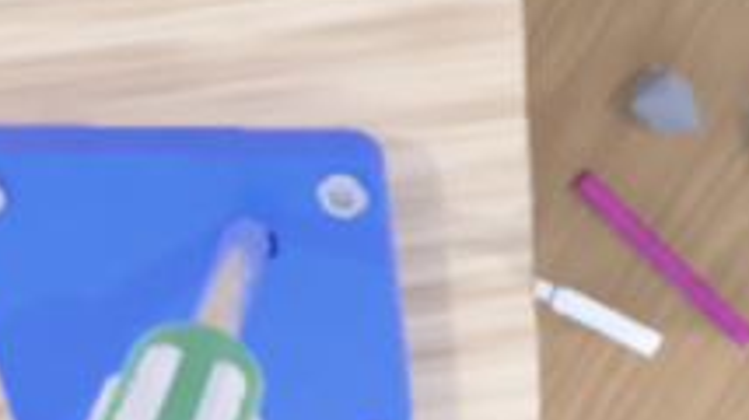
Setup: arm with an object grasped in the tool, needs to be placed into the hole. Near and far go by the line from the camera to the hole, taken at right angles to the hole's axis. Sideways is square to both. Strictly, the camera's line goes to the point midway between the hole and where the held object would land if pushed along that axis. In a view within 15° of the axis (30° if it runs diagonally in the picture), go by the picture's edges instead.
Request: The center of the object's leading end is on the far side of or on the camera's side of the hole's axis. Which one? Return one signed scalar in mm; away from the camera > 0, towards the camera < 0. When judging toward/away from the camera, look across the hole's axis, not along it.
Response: -3.3
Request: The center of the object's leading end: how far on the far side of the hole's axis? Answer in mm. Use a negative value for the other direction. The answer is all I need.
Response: -3.3
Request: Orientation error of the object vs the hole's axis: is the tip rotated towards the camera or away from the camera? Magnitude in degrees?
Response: Away, 1°
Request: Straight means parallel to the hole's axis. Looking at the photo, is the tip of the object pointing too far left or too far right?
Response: It's pointing too far right.
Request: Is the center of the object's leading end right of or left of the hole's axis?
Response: Left
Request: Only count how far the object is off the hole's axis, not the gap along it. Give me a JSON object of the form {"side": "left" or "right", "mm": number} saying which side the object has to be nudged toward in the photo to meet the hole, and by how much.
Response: {"side": "right", "mm": 1.3}
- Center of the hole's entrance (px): x=257, y=244
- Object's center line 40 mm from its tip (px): x=196, y=377
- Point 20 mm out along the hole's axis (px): x=238, y=311
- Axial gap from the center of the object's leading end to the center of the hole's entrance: 4.4 mm
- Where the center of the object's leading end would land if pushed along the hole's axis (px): x=253, y=222
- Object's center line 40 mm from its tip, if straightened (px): x=205, y=384
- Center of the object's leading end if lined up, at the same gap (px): x=253, y=258
